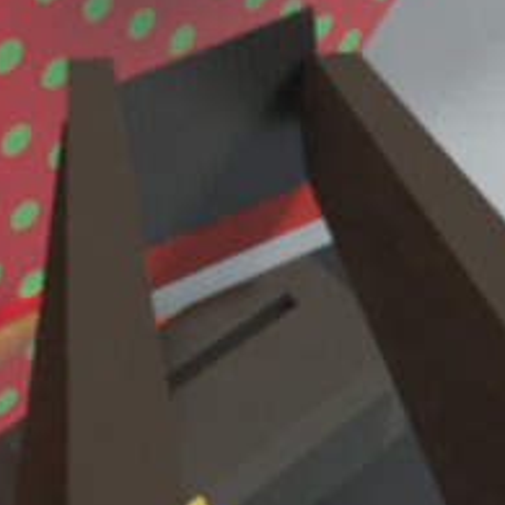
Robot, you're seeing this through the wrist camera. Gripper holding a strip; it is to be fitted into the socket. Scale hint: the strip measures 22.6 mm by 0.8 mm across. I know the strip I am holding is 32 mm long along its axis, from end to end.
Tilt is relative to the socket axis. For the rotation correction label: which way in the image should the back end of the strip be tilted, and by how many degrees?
Right, 7°

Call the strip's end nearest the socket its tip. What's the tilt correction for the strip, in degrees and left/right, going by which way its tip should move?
7° left

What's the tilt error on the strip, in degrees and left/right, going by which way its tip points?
7° right

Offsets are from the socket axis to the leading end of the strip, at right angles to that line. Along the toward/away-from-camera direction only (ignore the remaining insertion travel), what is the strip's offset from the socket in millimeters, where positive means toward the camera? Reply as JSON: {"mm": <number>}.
{"mm": -1}

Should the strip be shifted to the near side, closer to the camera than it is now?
Yes

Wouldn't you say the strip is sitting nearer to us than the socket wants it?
No

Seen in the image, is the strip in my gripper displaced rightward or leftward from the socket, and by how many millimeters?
Rightward, 2 mm

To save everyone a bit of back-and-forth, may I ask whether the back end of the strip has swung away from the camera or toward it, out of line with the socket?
Away

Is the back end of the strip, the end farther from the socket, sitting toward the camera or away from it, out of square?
Away from it

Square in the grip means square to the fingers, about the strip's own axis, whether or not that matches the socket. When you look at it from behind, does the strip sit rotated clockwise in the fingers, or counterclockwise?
counterclockwise

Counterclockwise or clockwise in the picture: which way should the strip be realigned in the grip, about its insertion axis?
clockwise

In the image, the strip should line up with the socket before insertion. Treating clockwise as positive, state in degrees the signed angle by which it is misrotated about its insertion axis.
+14°

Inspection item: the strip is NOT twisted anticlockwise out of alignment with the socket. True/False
True
